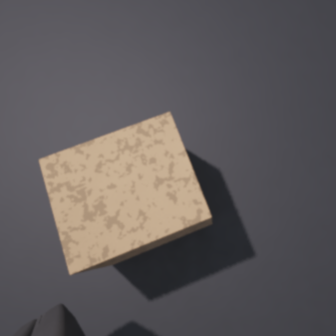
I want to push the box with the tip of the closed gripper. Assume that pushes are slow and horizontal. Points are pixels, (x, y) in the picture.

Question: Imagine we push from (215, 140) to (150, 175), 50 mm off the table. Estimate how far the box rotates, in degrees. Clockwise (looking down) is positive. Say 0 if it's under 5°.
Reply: 0
